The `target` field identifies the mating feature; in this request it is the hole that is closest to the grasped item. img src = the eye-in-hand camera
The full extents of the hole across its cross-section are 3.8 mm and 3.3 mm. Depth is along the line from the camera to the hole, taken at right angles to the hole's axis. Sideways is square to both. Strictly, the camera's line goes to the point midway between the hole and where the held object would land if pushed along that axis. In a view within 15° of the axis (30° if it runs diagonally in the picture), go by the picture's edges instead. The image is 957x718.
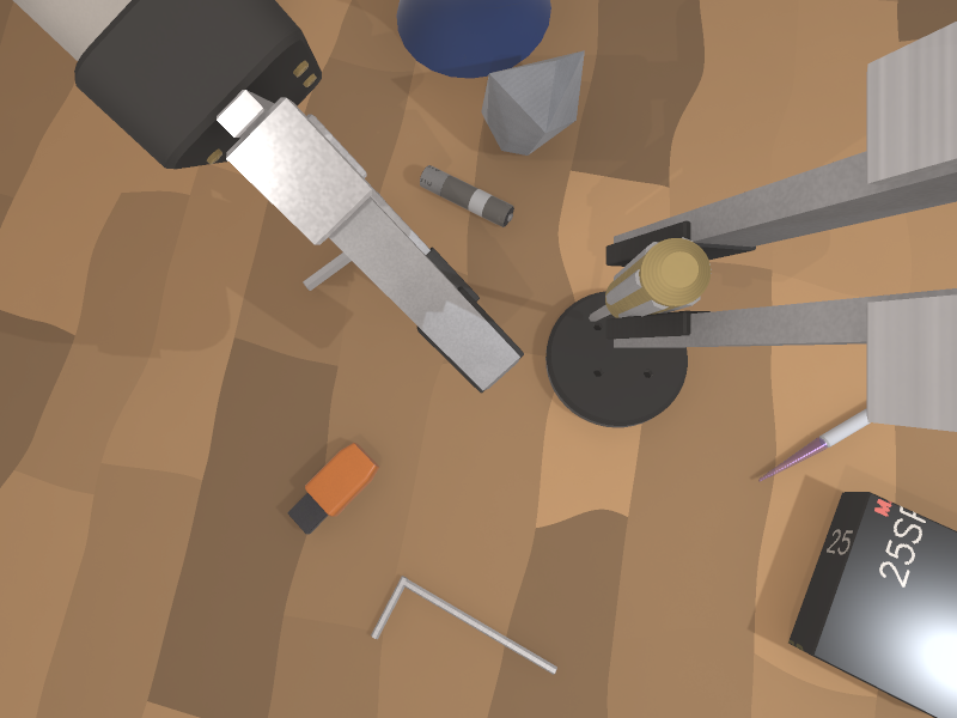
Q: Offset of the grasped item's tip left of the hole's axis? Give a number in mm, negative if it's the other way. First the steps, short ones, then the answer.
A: Lower end at [592, 317], hole at [597, 326]
Gap along the axis ≈ 5.1 mm
Pushed straight in, it lands at [591, 321]
Its miss has a component of 7.9 px left
Scale that way ≈ 2.44 px/mm
Offset = 7.9 / 2.44 = 3.2 mm
Answer: 3.2
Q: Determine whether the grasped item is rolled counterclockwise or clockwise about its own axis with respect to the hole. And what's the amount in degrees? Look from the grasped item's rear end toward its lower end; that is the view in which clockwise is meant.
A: Unclear from this view: probably between 9 deg clockwise and 26 deg counterclockwise. I'd look again from closer, or from another side.
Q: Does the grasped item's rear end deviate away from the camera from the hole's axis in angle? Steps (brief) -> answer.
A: Lower end at [592, 317]
50 mm back along its center line: [610, 308]
If it were straight, that would be at [611, 272]
The difference has a component of 32.0 px towards the camera
At about 2.91 px/mm, that's 32.0 / 2.91 = 11.0 mm
Its rear end leans asin(11.0 / 50) = 13° that way, so its lower end points away from the camera
Answer: no
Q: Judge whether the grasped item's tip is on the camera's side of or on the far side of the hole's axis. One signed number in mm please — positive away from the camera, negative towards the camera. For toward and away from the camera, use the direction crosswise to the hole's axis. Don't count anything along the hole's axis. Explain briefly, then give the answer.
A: Lower end at [592, 317], hole at [597, 326]
Gap along the axis ≈ 5.1 mm
Pushed straight in, it lands at [591, 321]
Its miss has a component of 2.1 px away from the camera
Scale that way ≈ 2.31 px/mm
Offset = 2.1 / 2.31 = 0.9 mm
Answer: 0.9
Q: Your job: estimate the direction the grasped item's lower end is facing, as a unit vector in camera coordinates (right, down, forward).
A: [0.09, 0.00, 1.00]
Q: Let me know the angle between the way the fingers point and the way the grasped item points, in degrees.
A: 25
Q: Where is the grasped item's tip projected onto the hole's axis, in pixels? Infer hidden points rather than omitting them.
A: [599, 322]
